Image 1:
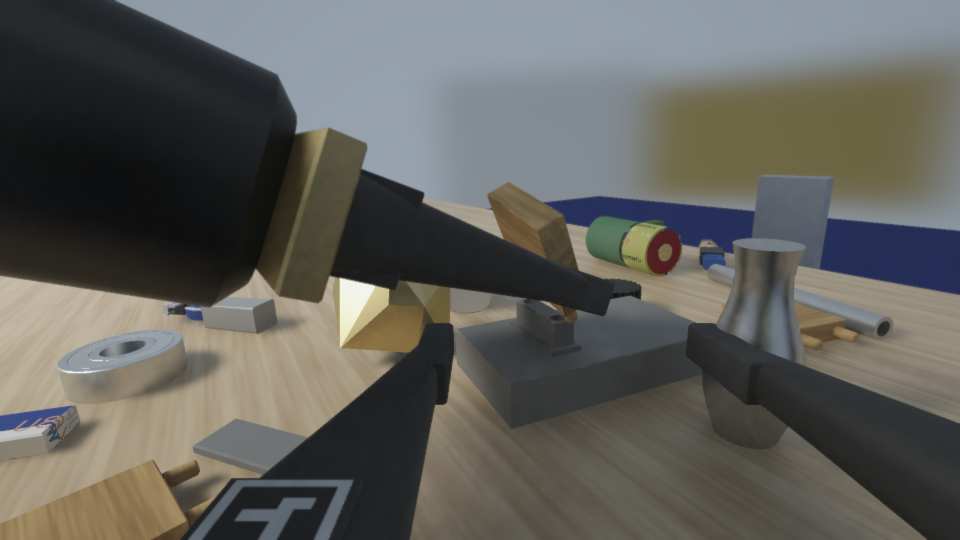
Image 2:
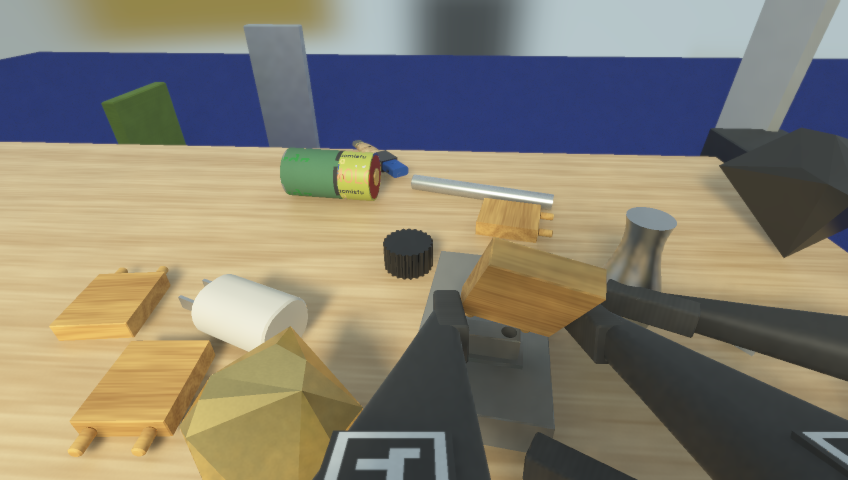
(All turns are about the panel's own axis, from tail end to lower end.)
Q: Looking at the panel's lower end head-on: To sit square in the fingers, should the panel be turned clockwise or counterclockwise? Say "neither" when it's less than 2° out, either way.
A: Clockwise
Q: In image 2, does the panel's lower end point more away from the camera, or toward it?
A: Away
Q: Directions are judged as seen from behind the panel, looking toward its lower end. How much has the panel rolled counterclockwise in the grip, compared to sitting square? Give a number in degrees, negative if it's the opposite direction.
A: -14
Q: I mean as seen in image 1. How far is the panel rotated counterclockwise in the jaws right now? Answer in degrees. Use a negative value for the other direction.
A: -14
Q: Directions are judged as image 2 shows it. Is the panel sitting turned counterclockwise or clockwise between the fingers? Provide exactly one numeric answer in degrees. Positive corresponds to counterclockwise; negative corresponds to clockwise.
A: -14
